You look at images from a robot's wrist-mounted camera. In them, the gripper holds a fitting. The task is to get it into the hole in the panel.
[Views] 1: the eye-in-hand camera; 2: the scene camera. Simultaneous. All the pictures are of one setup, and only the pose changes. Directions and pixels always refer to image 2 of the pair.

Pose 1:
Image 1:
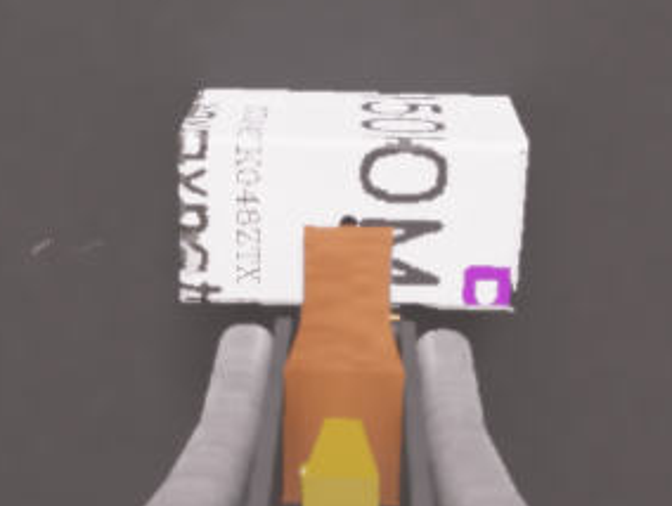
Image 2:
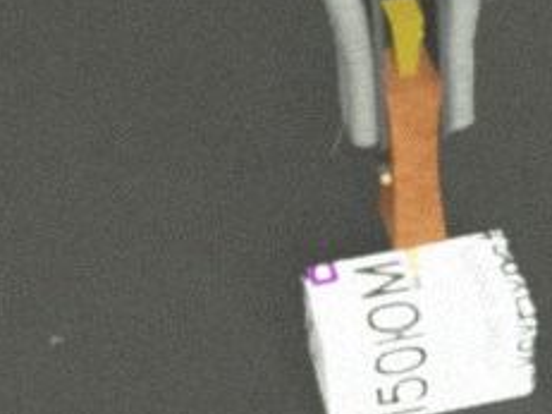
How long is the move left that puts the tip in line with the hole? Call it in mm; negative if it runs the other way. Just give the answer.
0.0
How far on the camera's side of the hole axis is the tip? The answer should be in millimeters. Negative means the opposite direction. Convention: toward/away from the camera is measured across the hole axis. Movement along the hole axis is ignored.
0.0
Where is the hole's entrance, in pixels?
x=415, y=280
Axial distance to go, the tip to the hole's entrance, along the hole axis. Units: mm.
3.8 mm

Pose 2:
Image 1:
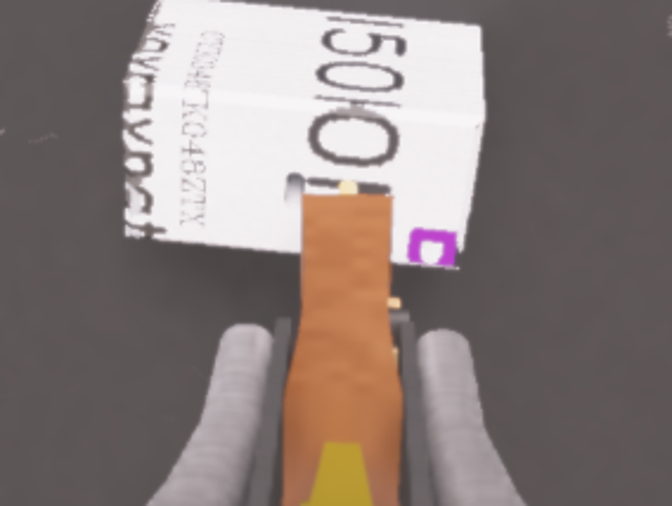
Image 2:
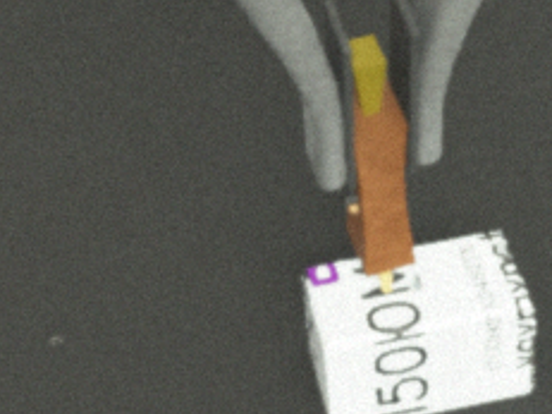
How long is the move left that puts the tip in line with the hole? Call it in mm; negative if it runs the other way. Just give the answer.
-5.7
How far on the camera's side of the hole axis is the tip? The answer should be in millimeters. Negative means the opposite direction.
2.6
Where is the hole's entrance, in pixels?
x=415, y=280
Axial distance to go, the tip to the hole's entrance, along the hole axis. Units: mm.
2.6 mm

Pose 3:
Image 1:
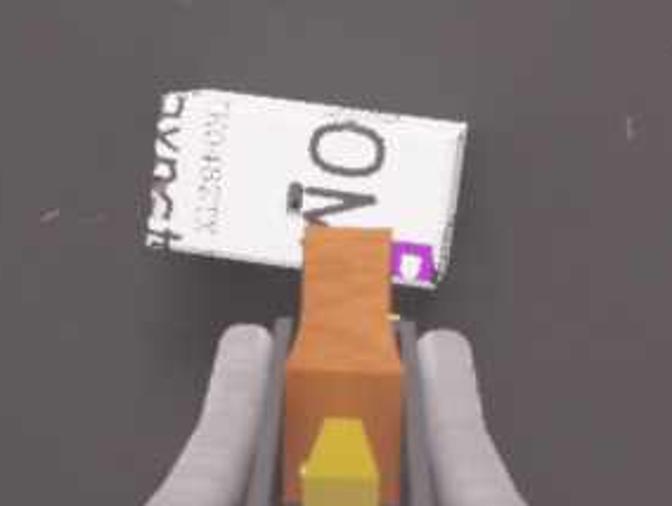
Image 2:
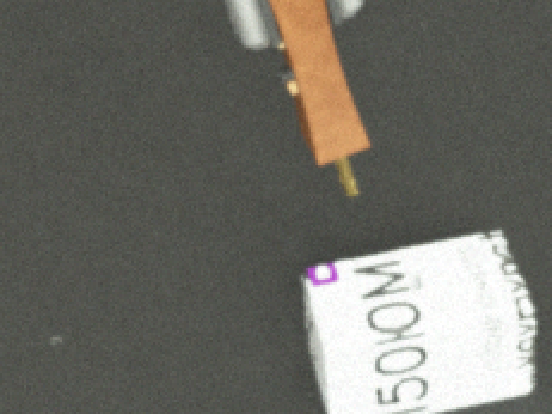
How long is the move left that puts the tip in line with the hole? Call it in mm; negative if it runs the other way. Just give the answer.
-10.8
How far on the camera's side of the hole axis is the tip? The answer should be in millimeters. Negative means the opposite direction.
1.3
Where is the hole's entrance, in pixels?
x=415, y=280
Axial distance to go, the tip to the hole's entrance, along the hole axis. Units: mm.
25.4 mm
